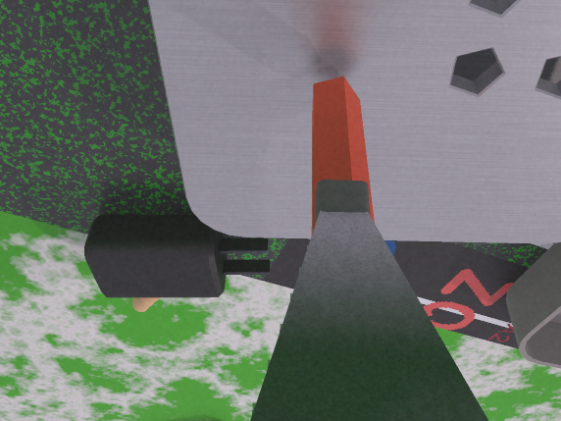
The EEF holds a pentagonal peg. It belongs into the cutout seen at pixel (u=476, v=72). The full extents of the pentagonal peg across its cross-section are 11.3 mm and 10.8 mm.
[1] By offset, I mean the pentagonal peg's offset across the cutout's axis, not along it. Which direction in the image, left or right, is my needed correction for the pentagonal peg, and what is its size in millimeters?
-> Right, 33 mm

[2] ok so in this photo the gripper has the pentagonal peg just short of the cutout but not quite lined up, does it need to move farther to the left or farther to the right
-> farther to the right

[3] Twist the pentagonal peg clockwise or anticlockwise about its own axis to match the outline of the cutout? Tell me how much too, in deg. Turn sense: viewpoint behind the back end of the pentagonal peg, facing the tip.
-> 0°

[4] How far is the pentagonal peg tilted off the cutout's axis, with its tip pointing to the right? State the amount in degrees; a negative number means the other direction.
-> -2

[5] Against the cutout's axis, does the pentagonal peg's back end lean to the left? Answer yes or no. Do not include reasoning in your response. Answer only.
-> No

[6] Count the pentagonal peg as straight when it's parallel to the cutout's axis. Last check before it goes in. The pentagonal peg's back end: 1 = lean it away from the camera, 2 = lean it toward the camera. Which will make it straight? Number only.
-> 1

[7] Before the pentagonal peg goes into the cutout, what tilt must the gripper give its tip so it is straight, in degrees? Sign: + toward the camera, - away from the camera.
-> +6°
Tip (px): (333, 98)
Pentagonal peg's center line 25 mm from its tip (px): (337, 163)
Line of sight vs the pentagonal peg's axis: 29°
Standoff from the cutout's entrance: 7 mm
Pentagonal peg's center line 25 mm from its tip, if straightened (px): (336, 173)
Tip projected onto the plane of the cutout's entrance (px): (333, 80)
